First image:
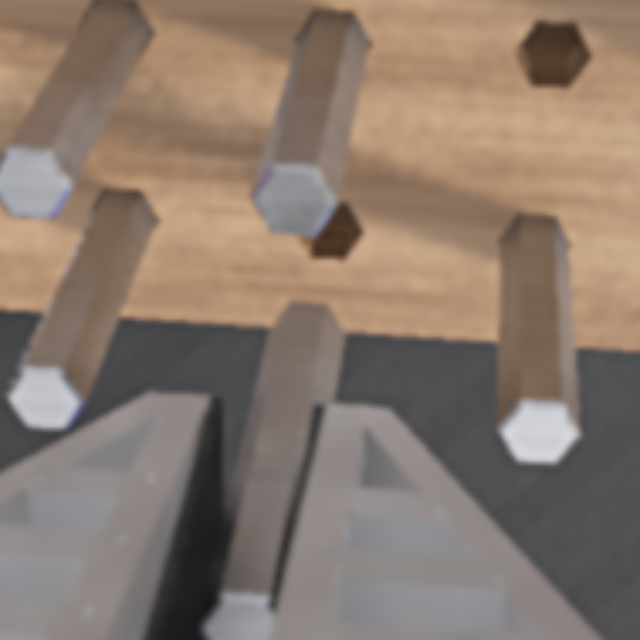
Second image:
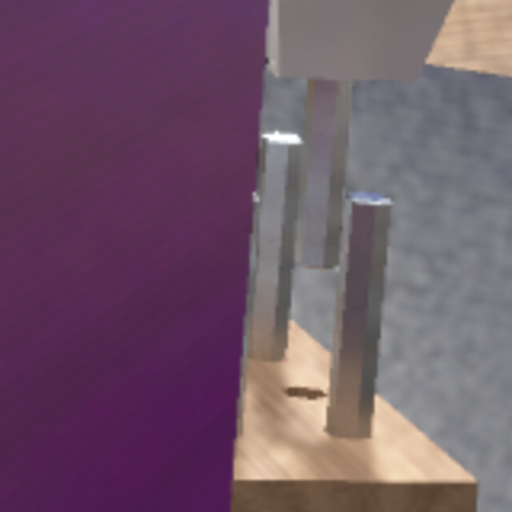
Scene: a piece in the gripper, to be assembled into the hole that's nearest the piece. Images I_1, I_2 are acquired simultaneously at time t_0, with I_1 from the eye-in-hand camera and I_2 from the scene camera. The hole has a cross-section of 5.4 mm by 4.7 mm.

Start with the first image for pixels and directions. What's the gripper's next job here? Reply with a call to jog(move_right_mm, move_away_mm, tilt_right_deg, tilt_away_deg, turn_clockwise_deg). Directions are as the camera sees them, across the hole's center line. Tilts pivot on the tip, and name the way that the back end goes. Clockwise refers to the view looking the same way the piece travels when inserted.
jog(0.0, 0.0, 0, 0, 0)
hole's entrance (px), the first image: (328, 230)
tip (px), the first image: (308, 328)
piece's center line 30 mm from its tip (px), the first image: (250, 606)
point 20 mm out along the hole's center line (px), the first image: (300, 367)
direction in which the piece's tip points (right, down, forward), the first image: [0.08, -0.54, 0.84]
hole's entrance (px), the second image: (305, 393)
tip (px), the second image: (315, 265)
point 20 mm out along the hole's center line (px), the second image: (319, 220)
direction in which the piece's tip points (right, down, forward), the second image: [-0.03, 0.98, 0.18]
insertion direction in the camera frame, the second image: [-0.04, 0.98, 0.17]
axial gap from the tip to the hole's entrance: 14.8 mm
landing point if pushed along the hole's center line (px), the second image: (305, 393)
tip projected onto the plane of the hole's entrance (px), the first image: (328, 231)
